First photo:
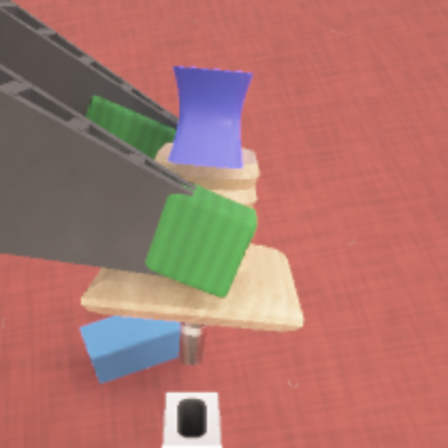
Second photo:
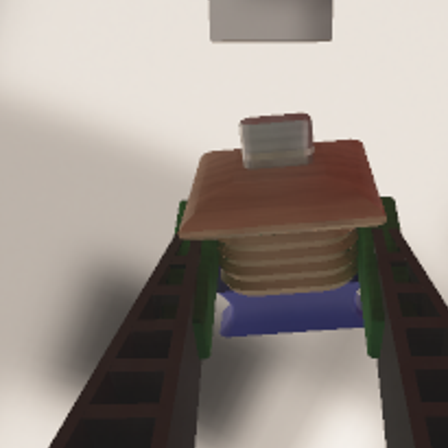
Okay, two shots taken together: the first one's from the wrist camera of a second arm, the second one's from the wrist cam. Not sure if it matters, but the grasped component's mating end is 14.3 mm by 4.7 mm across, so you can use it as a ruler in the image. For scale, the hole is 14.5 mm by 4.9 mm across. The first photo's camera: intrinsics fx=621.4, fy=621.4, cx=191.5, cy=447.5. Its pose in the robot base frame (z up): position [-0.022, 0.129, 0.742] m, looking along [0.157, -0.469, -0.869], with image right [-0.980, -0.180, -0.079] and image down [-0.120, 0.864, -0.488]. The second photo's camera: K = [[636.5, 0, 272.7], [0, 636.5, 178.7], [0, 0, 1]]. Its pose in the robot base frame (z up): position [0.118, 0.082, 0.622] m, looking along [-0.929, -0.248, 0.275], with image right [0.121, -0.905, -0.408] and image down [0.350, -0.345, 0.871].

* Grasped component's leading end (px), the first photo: (191, 351)
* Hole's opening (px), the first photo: (192, 417)
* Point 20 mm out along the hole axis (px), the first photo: (192, 329)
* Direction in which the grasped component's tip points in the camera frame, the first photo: [-0.08, 0.85, 0.52]
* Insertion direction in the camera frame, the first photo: [0.00, 0.81, 0.58]
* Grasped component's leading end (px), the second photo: (274, 118)
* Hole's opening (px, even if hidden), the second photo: (273, 37)
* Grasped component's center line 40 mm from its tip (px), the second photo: (292, 290)
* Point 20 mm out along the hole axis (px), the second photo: (275, 141)
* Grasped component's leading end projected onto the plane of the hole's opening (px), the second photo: (273, 38)
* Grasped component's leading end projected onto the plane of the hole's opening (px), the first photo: (191, 417)
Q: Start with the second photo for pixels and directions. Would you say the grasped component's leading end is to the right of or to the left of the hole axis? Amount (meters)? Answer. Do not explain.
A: 0.000 m
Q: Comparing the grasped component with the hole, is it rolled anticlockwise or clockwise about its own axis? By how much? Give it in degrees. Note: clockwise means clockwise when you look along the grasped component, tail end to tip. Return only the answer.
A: Clockwise, 4 degrees
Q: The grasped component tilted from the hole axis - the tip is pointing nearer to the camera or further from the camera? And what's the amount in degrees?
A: Nearer, 4 degrees
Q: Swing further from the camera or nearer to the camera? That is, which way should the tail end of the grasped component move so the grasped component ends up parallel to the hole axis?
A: Nearer
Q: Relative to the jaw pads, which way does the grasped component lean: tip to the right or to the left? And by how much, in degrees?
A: Left, 4 degrees
